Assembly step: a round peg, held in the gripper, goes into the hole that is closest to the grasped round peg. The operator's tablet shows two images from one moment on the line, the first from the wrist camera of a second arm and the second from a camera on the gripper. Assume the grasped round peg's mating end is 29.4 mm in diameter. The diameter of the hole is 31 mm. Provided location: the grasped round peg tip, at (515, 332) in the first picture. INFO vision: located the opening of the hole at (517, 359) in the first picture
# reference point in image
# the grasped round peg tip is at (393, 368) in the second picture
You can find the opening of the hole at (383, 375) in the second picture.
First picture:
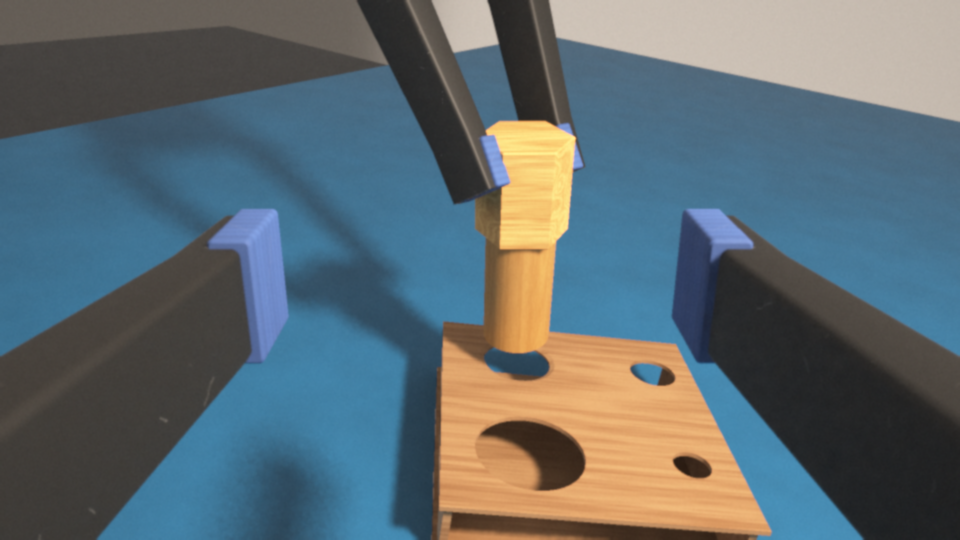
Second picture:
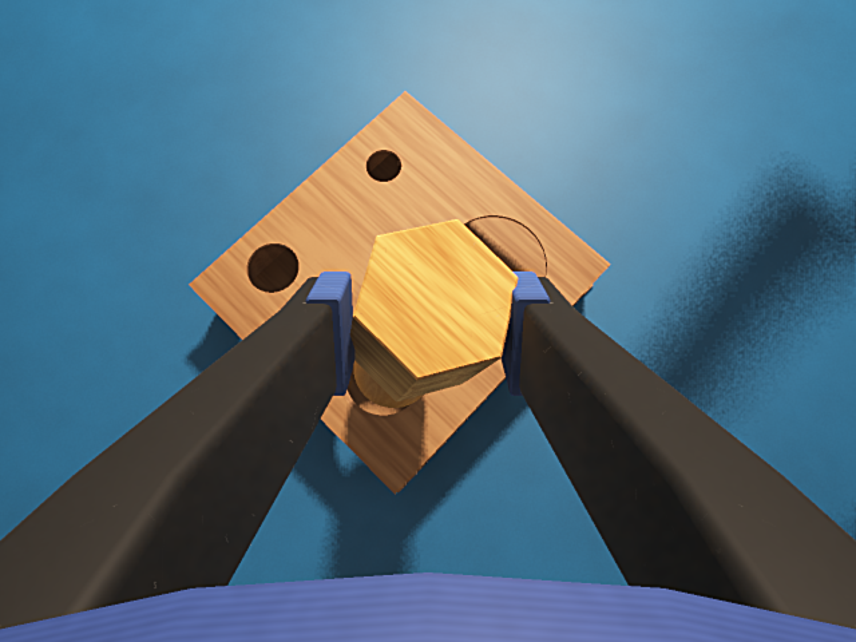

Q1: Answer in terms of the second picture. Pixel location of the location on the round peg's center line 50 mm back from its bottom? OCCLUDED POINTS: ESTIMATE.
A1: (411, 339)
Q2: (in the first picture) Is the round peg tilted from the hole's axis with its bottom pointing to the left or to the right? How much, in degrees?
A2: right, 6°
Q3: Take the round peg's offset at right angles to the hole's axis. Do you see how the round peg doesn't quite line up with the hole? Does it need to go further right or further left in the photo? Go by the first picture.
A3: It needs to go further right.
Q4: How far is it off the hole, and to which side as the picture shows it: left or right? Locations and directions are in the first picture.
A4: 2.8 mm to the left
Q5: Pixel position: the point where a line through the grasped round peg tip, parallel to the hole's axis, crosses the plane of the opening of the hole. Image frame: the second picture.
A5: (395, 375)
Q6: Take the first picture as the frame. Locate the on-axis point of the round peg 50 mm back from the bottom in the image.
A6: (520, 236)
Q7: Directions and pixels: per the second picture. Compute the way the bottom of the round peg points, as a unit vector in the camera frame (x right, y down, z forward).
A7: [-0.16, 0.24, 0.96]
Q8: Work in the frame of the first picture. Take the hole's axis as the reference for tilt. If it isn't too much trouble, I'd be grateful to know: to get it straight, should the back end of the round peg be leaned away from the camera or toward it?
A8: Away
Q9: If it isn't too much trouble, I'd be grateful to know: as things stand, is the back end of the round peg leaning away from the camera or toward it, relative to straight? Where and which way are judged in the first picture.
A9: Toward
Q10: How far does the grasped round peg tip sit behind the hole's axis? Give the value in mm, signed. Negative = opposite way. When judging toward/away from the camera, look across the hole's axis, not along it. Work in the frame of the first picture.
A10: -3.8
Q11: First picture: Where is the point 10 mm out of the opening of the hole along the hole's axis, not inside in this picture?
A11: (520, 341)
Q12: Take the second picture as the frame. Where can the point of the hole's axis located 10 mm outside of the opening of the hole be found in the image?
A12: (381, 370)
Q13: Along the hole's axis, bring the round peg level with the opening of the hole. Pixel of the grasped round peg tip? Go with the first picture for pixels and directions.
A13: (510, 363)
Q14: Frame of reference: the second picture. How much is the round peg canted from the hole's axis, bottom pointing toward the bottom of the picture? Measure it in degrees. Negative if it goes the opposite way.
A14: -1
